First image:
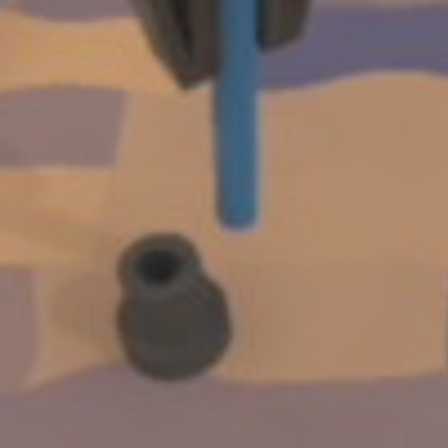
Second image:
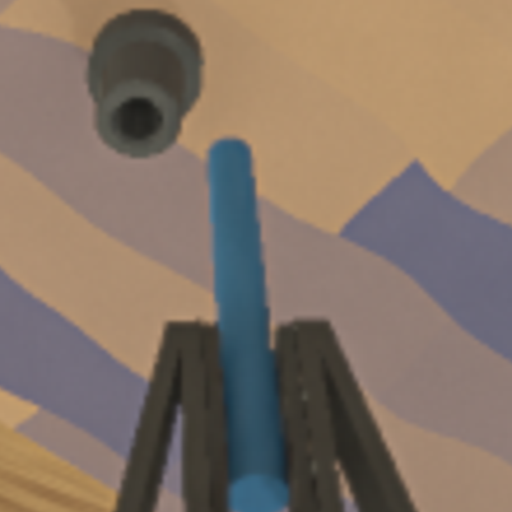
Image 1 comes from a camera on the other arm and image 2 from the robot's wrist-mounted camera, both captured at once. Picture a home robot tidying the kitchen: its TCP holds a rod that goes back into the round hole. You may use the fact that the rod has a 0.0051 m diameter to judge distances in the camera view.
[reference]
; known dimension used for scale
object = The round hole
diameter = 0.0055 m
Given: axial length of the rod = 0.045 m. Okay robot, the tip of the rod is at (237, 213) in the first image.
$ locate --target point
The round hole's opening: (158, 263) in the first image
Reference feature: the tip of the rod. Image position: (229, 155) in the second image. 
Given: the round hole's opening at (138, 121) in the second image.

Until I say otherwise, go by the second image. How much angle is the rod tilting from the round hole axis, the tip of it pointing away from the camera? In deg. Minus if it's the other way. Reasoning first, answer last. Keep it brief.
If it were straight, the rod would be seen about 31° from end-on
It's seen about 37° from end-on
Its back end leans 37 - 31 = 6° further from the camera, so its tip points nearer to the camera
=> -6
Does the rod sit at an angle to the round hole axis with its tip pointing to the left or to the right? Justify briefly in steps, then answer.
Tip at (229, 155)
30 mm back along its center line: (246, 356)
If it were straight, that would be at (226, 329)
The difference has a component of 23.1 px to the right
At about 10.94 px/mm, that's 23.1 / 10.94 = 2.1 mm
Its back end leans asin(2.1 / 30) = 4° that way, so its tip points to the left
=> left
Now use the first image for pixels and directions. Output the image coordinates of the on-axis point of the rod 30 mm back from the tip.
(232, 51)
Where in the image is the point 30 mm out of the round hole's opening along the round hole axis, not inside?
(113, 96)
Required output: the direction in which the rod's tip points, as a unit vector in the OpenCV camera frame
[-0.06, 0.64, 0.77]
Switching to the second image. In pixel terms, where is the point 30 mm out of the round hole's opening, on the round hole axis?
(114, 283)
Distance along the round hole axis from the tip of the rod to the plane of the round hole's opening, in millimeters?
3.5 mm
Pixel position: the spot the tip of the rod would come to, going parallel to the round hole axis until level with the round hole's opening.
(229, 139)
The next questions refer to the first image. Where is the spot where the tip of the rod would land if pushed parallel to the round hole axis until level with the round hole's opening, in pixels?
(240, 231)
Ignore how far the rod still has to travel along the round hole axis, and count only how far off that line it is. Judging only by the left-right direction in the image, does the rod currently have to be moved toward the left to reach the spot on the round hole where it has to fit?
Yes
